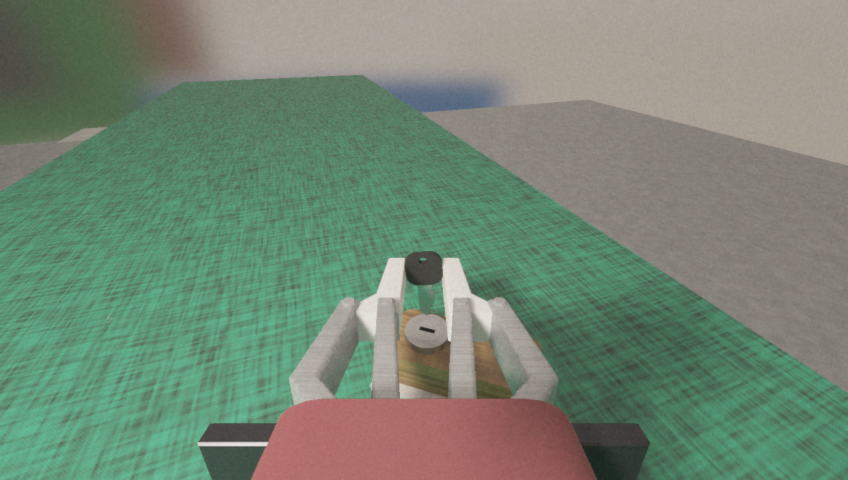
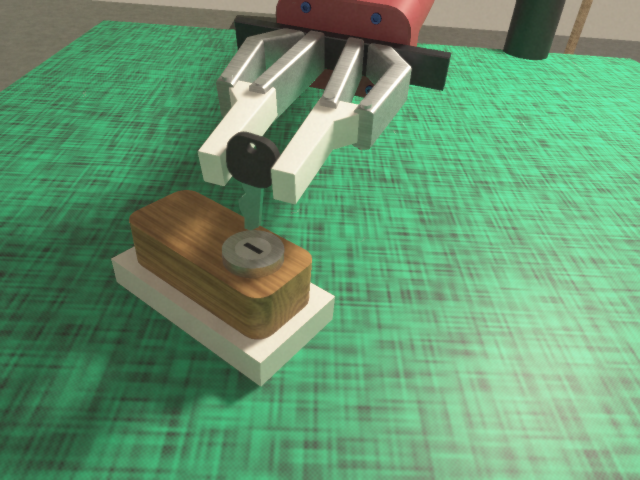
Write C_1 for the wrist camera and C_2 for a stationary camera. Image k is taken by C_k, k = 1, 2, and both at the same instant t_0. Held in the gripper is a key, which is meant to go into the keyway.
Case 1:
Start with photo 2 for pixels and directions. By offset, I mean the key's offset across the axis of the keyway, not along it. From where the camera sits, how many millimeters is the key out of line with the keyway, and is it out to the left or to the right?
1.5 mm, to the left

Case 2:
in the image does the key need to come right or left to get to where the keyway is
right
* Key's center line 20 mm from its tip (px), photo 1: [425, 285]
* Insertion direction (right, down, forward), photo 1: [0.00, 0.84, 0.55]
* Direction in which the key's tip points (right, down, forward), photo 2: [-0.14, 0.75, 0.64]
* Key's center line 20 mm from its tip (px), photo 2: [251, 185]

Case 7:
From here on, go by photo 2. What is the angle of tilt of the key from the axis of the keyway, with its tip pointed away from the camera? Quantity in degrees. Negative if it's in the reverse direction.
4
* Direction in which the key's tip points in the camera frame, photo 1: [0.08, 0.85, 0.52]
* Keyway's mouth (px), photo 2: [253, 248]
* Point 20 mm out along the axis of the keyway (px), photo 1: [427, 304]
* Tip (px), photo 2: [249, 227]
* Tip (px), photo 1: [428, 313]

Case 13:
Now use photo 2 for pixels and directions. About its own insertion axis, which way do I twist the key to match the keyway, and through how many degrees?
Clockwise, through 18 degrees.
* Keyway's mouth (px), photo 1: [427, 329]

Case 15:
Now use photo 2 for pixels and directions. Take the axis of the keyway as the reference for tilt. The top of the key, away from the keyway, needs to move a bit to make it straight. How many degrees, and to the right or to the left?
4° to the left

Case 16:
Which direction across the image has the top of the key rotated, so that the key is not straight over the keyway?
Right
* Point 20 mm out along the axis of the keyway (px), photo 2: [252, 207]
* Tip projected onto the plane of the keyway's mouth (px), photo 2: [249, 250]
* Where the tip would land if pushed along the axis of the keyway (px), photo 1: [428, 327]
